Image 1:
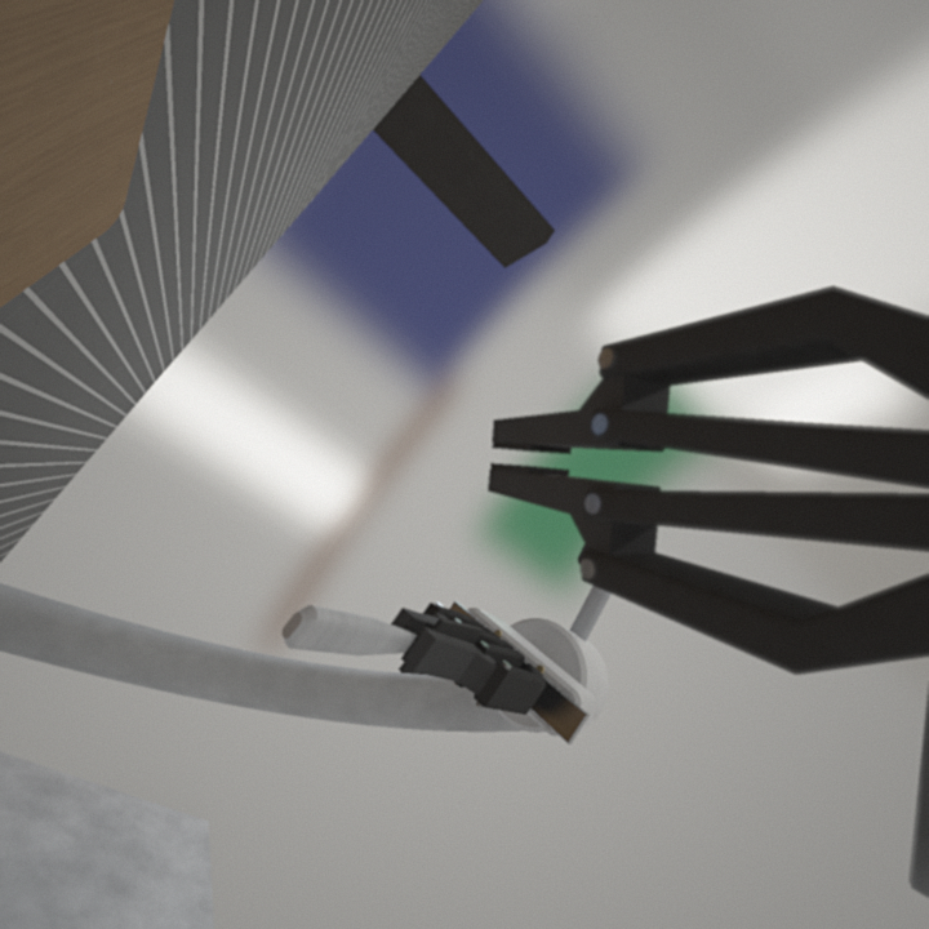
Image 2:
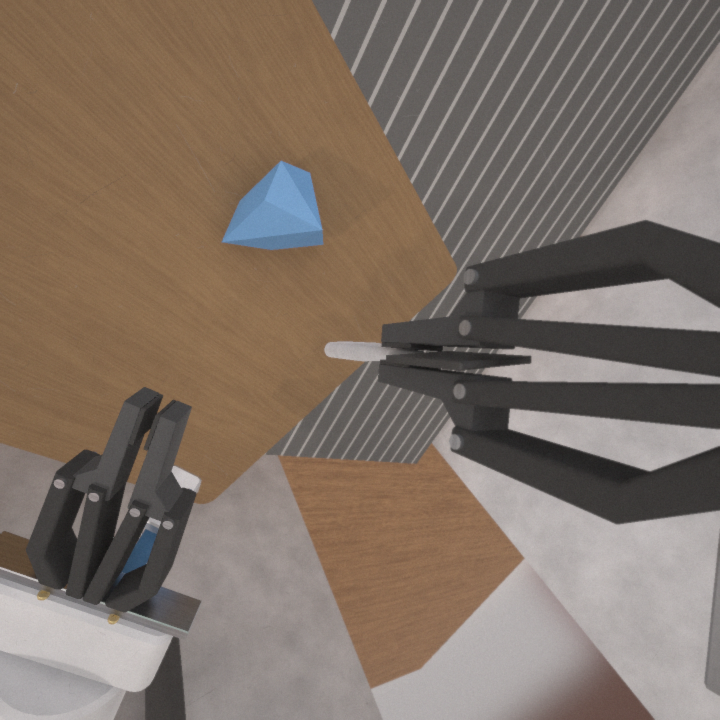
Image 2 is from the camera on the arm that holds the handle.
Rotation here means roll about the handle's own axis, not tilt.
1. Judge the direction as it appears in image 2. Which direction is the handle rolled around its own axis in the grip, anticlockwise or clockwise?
Anticlockwise
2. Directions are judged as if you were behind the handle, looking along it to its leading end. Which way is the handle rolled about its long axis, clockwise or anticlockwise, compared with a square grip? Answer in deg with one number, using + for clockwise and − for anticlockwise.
-7
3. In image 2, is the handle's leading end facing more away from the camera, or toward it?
Away
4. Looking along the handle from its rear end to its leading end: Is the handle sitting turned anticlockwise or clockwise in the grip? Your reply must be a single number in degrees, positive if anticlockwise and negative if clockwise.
7
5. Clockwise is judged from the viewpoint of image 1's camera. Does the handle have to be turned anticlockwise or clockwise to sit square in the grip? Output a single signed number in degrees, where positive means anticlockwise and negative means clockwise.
7
